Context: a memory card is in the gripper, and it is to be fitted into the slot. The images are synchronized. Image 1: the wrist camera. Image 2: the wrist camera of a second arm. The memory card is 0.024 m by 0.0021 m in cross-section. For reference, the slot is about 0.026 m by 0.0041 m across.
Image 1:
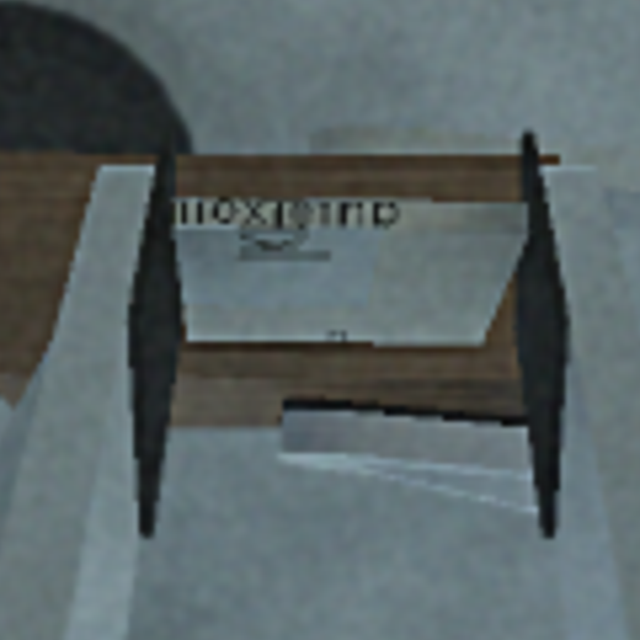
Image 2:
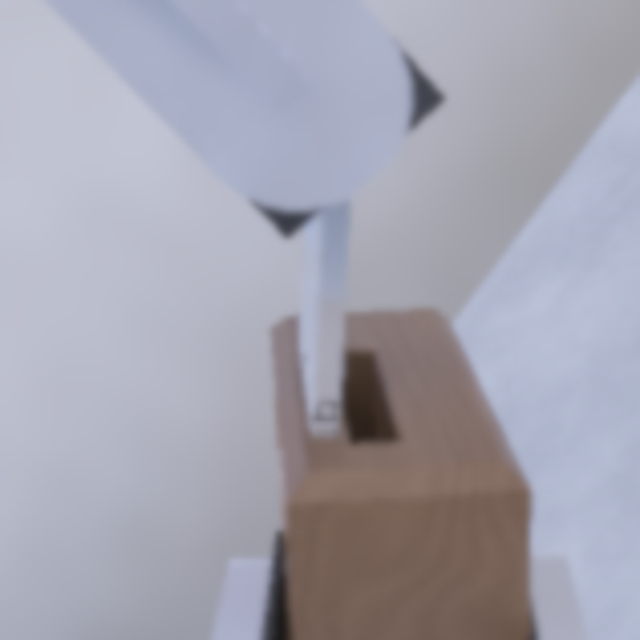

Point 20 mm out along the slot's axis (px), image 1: [316, 234]
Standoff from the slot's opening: 1 mm
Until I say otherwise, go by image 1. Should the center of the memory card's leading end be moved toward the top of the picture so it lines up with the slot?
Yes
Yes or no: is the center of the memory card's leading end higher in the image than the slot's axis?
No
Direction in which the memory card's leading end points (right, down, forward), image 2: [-0.06, 0.91, 0.42]
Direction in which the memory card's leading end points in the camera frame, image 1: [-0.04, 0.35, 0.93]
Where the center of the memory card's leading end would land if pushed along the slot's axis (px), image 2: [317, 400]
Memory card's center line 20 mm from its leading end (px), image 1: [345, 263]
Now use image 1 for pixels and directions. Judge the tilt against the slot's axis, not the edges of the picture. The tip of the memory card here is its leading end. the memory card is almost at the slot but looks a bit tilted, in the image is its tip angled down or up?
its tip is angled down.
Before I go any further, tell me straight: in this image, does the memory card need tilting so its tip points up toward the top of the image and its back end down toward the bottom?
Yes
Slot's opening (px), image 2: [363, 391]
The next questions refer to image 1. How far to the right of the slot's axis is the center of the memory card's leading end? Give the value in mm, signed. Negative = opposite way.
2
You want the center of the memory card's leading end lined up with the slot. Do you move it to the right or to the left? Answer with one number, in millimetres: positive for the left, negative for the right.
2
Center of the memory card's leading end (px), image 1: [334, 330]
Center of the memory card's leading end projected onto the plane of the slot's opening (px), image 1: [334, 332]
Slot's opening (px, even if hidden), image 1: [315, 283]
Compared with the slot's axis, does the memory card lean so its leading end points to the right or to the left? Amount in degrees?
Left, 1°
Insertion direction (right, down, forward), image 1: [-0.02, 0.27, 0.96]
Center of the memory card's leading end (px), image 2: [317, 387]
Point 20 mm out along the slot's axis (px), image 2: [355, 168]
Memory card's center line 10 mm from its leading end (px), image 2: [322, 276]
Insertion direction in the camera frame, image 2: [0.03, 0.92, 0.40]
